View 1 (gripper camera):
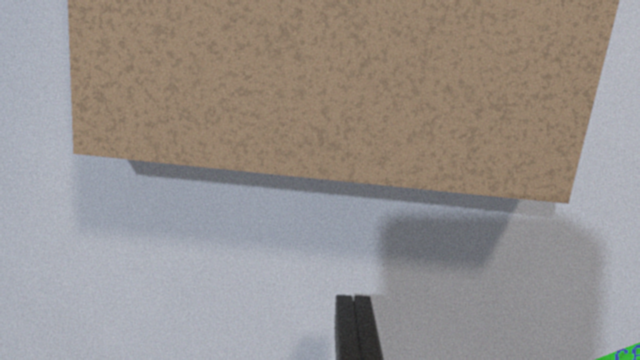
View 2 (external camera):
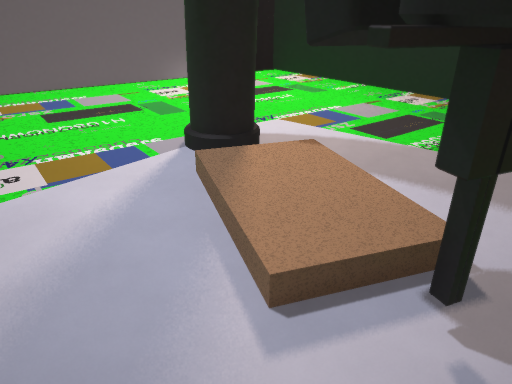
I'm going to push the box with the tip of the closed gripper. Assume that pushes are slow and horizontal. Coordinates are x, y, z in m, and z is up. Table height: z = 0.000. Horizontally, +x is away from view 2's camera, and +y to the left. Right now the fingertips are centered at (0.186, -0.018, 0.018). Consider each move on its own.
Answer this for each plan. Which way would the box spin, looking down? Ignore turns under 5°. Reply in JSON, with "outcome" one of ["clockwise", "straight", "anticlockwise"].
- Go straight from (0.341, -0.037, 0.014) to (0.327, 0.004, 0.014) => {"outcome": "straight"}
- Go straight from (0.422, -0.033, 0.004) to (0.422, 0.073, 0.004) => {"outcome": "anticlockwise"}
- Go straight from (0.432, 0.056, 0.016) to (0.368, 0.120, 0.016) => {"outcome": "anticlockwise"}
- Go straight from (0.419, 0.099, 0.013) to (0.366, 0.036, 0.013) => {"outcome": "clockwise"}
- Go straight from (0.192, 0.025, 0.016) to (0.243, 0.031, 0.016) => {"outcome": "straight"}
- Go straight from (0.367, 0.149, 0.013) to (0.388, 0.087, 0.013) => {"outcome": "clockwise"}
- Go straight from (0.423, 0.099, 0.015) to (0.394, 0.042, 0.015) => {"outcome": "clockwise"}
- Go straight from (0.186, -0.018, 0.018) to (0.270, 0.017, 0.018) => {"outcome": "straight"}
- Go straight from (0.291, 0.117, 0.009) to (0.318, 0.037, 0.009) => {"outcome": "straight"}
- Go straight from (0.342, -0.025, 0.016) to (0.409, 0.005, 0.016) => {"outcome": "straight"}
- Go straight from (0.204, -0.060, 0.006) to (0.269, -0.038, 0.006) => {"outcome": "anticlockwise"}
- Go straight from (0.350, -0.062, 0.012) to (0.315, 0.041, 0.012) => {"outcome": "straight"}
